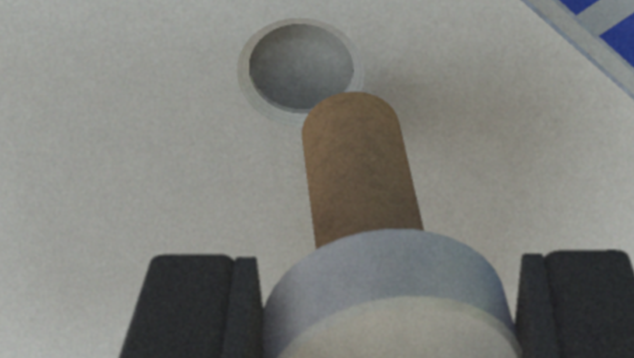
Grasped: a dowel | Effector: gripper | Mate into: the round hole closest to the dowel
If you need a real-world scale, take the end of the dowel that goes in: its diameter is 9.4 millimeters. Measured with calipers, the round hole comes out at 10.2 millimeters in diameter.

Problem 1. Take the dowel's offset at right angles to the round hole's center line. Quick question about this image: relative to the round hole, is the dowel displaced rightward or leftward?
It's displaced rightward.

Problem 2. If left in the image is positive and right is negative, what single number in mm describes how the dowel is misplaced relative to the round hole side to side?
-4.8 mm

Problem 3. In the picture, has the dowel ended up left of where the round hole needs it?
No

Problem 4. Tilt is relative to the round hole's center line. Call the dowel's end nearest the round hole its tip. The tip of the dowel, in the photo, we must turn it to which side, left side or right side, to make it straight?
right

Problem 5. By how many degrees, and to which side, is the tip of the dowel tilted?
5° to the left

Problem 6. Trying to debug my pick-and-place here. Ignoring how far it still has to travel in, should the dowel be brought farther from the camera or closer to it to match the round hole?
Closer

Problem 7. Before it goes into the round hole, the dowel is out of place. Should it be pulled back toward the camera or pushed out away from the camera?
Pulled back

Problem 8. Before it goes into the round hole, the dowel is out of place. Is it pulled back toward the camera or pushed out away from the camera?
Pushed out
